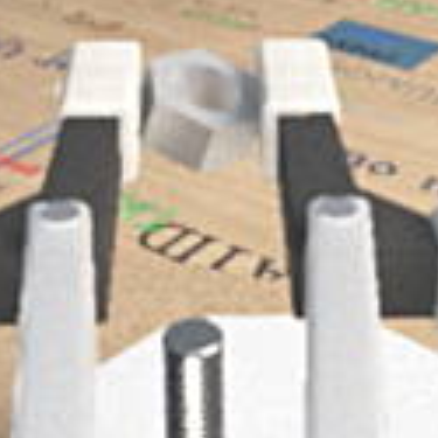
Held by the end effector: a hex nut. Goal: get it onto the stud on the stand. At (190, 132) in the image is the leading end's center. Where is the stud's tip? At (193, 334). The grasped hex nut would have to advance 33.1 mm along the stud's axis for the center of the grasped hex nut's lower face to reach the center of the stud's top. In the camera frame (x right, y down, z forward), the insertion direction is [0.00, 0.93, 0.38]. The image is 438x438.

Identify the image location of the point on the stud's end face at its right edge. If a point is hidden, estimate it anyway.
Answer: (224, 334)
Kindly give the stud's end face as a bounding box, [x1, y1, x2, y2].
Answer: [161, 316, 224, 353]
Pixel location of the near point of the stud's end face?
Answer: (193, 353)
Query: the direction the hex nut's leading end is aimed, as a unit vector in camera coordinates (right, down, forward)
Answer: [-0.30, 0.78, 0.54]
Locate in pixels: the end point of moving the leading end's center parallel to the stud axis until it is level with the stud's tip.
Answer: (193, 324)
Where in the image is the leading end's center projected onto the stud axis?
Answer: (190, 140)
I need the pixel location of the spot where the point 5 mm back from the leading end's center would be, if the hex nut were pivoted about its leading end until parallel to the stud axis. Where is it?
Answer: (190, 100)
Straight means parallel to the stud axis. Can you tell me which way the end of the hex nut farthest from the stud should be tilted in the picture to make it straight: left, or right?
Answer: Left
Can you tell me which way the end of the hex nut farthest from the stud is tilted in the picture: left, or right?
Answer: Right
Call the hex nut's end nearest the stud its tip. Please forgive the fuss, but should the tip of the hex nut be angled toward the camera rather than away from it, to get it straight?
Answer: Yes
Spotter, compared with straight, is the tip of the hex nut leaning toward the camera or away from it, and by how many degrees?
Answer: Away from the camera, 13.5°
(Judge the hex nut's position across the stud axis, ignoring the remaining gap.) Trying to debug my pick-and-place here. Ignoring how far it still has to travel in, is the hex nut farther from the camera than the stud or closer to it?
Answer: Farther
